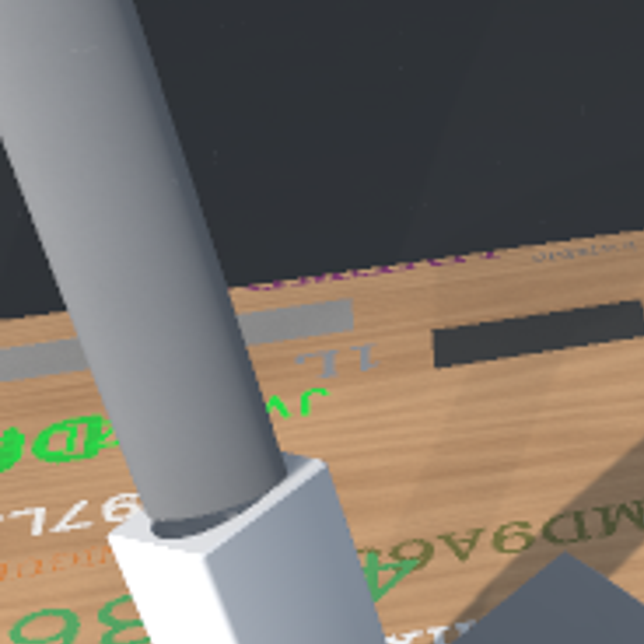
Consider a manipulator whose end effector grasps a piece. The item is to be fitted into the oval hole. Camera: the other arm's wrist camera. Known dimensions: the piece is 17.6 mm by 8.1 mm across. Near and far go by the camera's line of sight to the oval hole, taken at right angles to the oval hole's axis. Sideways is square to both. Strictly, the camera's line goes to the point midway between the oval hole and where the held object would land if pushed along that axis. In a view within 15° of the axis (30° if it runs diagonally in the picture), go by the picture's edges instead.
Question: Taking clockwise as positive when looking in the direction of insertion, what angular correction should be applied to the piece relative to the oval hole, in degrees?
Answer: -31°

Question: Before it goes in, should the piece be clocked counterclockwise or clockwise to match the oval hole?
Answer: counterclockwise

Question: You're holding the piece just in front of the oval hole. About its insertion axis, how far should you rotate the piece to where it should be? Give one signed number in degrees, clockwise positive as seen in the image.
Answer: -31°

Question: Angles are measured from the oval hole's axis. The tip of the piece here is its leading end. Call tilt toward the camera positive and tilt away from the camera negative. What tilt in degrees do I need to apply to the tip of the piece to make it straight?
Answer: +3°
